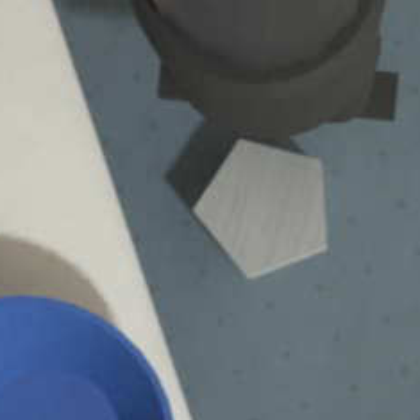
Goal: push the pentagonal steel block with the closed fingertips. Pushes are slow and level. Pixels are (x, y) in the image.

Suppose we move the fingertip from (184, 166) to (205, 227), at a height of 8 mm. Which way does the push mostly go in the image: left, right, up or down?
down

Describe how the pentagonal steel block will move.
It slides, and turns counterclockwise by about 25° (seen from above).
